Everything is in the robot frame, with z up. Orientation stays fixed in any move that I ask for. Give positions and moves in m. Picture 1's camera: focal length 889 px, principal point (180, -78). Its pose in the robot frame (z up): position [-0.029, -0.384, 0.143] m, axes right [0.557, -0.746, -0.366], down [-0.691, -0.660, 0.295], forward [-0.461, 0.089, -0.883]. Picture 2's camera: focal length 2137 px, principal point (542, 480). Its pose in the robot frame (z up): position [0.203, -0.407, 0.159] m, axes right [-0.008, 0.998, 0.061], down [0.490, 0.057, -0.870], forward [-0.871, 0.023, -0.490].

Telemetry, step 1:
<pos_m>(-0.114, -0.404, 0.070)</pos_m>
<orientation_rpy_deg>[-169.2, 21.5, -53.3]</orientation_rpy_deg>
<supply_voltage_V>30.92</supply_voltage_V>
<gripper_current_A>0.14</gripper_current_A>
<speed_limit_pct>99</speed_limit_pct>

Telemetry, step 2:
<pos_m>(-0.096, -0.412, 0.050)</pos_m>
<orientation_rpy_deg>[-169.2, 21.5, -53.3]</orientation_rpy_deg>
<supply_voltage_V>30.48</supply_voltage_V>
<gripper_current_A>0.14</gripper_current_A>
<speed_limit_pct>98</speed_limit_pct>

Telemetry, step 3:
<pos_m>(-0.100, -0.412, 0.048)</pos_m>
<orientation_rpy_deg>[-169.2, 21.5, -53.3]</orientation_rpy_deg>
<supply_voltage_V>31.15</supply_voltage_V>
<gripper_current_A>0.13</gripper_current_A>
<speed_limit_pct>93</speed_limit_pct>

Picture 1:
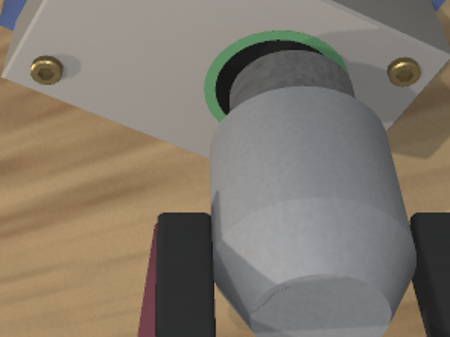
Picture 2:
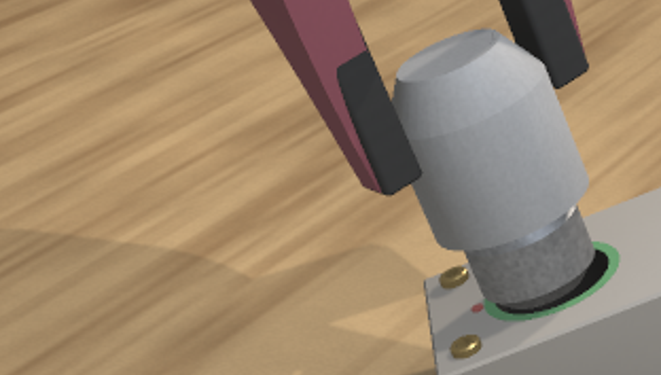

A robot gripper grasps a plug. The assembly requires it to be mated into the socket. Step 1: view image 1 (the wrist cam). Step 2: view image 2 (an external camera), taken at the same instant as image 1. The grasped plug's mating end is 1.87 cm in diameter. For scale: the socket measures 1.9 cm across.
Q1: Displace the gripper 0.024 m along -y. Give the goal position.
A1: (-0.100, -0.436, 0.048)
